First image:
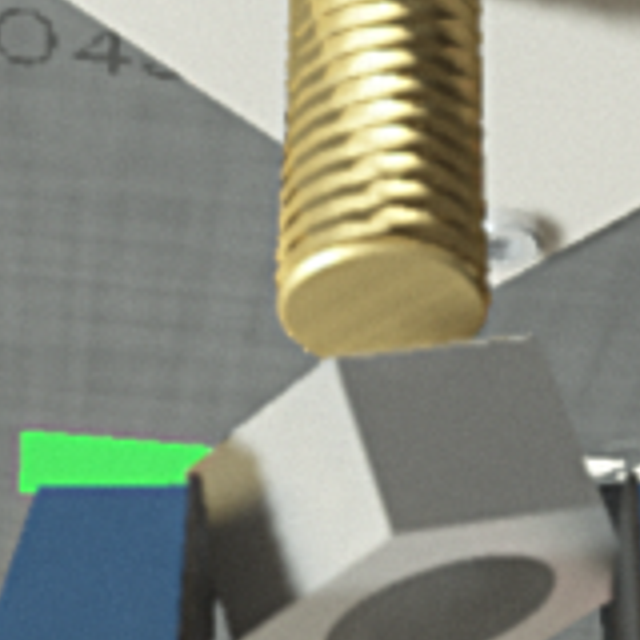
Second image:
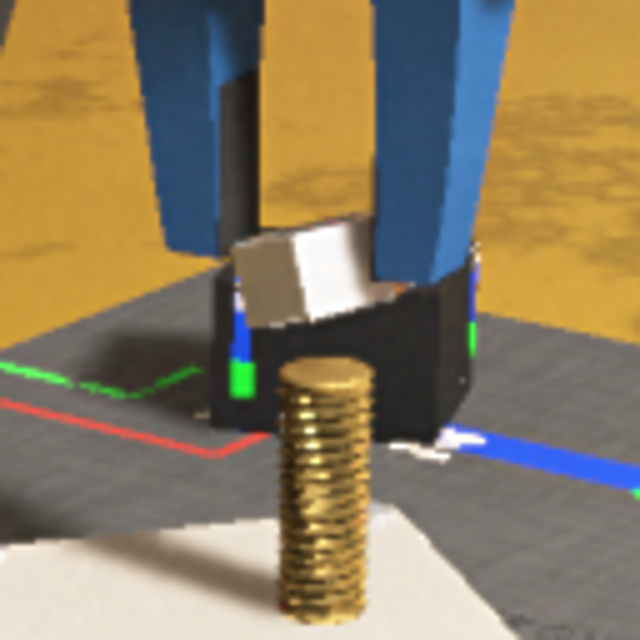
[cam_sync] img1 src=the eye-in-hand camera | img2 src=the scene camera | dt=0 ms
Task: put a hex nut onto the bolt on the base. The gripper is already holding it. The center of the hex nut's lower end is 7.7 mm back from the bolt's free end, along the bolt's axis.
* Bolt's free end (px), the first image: [383, 313]
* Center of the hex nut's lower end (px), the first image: [383, 443]
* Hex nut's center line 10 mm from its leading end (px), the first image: [439, 611]
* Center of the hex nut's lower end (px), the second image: [331, 307]
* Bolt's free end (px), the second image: [326, 370]
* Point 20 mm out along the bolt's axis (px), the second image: [329, 212]
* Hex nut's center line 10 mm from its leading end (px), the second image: [314, 227]
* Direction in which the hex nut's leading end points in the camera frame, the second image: [0.23, 0.94, 0.25]
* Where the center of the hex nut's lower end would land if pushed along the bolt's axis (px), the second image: [329, 367]
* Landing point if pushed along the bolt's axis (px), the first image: [383, 325]
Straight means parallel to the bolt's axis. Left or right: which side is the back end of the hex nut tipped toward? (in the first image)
Right
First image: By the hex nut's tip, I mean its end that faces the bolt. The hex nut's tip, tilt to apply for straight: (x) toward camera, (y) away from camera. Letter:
y
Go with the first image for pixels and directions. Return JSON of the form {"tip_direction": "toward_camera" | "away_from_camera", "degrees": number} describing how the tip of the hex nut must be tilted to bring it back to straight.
{"tip_direction": "away_from_camera", "degrees": 5}
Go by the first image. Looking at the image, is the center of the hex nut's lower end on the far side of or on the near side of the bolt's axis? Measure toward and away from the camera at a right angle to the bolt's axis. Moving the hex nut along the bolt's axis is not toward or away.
Far side
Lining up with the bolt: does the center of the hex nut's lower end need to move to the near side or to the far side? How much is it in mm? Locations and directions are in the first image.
1 mm to the near side
